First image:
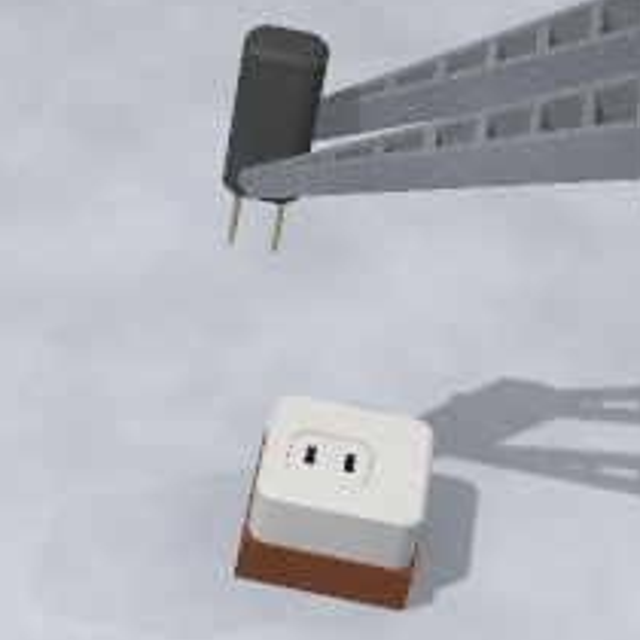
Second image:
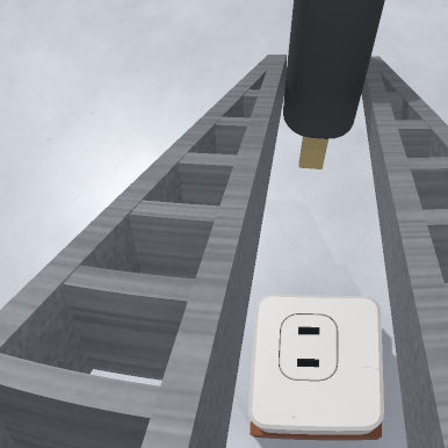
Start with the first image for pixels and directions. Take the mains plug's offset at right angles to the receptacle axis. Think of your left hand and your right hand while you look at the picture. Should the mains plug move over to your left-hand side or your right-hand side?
It should move over to the right-hand side.

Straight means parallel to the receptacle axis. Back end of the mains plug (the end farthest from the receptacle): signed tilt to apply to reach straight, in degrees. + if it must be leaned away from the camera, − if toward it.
-6°

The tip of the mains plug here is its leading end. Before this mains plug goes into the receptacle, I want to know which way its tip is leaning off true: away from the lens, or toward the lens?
Toward the lens

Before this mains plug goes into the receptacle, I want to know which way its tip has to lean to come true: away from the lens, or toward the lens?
Away from the lens

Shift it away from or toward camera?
Toward
